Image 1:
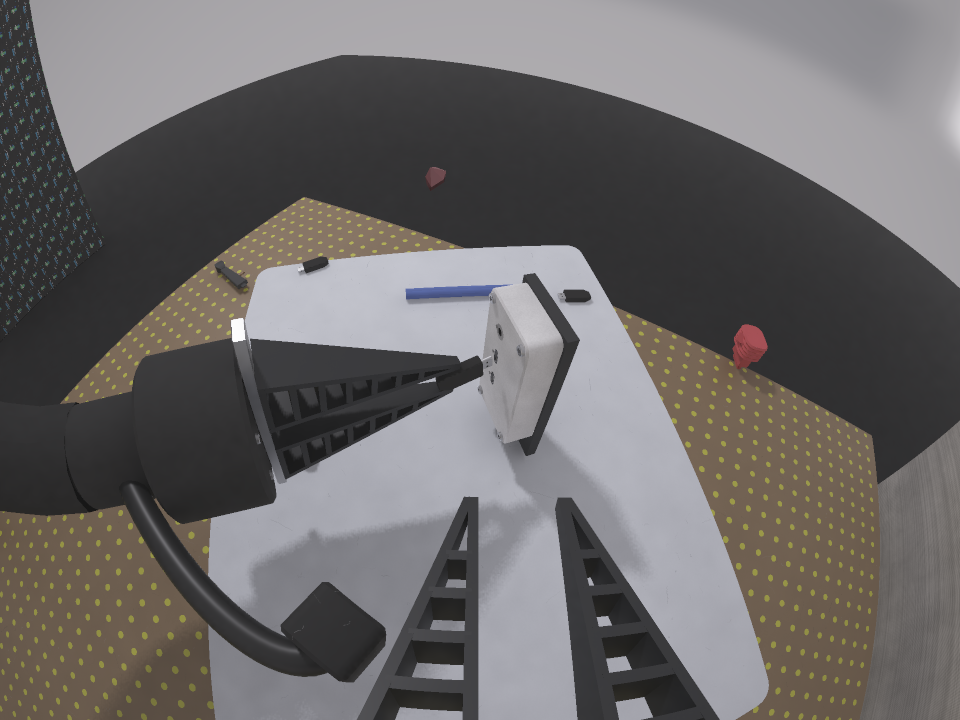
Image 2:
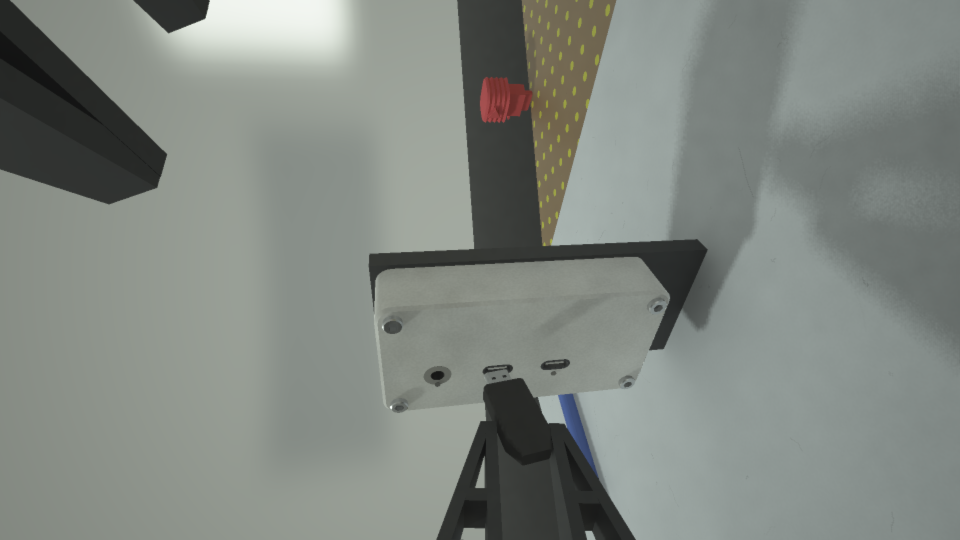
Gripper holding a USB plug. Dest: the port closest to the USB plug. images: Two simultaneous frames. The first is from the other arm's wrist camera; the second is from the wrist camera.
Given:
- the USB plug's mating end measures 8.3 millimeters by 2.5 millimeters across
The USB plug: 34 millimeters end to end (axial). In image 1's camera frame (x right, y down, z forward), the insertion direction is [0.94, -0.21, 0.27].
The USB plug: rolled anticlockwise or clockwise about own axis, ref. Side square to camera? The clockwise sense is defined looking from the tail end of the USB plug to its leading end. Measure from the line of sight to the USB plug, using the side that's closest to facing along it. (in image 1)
anticlockwise
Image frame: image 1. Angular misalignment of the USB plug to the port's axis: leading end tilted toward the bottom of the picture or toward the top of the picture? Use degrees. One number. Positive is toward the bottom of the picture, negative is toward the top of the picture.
-11
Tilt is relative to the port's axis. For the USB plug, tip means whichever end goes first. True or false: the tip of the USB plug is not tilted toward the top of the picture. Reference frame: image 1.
False
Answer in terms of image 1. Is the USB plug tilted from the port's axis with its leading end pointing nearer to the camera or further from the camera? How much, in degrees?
1 deg nearer
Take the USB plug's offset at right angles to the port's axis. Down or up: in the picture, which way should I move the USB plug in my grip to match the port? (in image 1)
up
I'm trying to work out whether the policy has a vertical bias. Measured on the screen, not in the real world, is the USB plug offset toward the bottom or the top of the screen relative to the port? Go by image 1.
Bottom
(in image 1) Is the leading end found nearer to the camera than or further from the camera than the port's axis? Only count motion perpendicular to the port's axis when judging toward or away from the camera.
nearer
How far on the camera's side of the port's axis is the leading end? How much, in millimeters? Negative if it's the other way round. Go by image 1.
3.7
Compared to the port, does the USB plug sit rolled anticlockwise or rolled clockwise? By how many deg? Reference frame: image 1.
1 deg clockwise
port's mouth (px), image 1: [495, 356]
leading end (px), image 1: [491, 360]
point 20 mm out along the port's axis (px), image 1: [463, 364]
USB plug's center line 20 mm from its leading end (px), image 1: [459, 374]
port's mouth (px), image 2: [497, 369]
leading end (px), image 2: [495, 373]
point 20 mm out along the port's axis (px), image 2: [510, 419]
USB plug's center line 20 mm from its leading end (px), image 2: [517, 418]
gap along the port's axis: 4.3 mm
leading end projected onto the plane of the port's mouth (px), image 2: [493, 363]
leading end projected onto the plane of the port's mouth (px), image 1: [498, 358]
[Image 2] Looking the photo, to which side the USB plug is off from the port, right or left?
Left
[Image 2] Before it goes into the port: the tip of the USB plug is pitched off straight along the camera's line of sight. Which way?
Away from the lens
